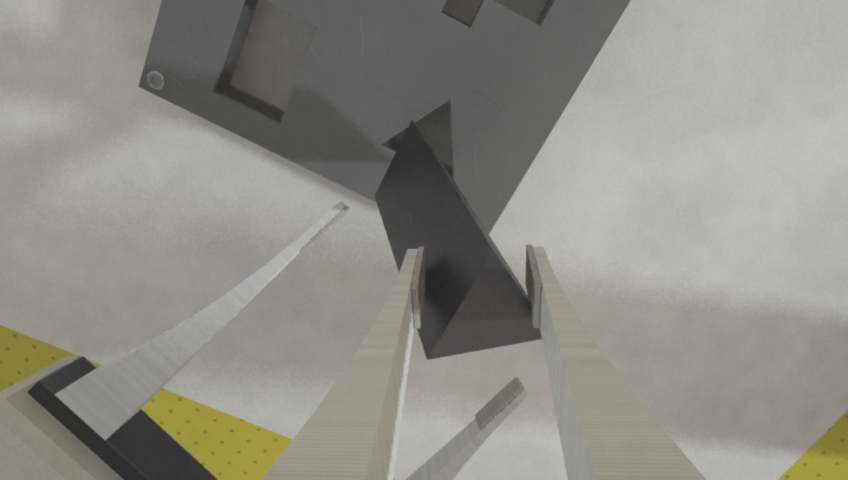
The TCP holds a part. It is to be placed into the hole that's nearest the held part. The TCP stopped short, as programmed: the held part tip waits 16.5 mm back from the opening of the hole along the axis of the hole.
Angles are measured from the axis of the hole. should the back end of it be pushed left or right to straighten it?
left
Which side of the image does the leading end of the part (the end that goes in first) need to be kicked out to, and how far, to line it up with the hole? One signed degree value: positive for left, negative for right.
-17°
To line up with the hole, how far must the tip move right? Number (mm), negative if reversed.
2
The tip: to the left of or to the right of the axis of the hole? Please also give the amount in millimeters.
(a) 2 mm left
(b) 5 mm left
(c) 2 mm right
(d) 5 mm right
a
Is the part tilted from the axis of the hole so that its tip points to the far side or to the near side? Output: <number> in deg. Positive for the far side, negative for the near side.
-1
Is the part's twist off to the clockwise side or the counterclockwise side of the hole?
counterclockwise
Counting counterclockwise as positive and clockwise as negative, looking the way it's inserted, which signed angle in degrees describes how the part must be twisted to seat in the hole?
-29°
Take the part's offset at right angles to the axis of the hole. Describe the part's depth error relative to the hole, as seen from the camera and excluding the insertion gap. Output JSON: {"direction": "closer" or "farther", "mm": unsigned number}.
{"direction": "farther", "mm": 4}
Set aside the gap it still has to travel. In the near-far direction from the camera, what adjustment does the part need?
Move it nearer the camera.
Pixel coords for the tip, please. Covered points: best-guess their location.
[414, 167]
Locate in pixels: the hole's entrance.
[427, 143]
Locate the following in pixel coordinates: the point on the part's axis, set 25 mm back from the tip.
[432, 200]
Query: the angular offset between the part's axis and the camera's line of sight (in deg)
25
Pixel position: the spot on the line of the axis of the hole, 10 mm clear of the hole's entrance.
[425, 151]
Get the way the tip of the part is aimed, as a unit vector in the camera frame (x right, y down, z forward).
[-0.21, -0.48, 0.85]
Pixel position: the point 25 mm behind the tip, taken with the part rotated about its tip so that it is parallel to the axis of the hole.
[407, 194]
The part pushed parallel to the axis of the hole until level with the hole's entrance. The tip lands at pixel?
[419, 153]
